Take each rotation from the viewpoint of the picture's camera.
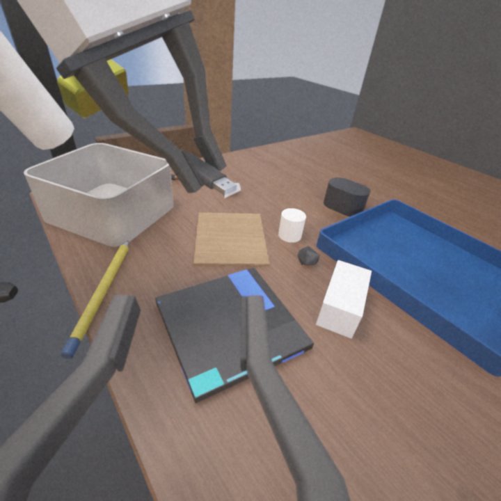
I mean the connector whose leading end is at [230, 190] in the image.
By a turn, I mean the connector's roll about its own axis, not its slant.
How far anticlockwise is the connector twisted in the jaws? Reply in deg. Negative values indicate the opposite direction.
-13
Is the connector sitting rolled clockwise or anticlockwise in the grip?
Clockwise
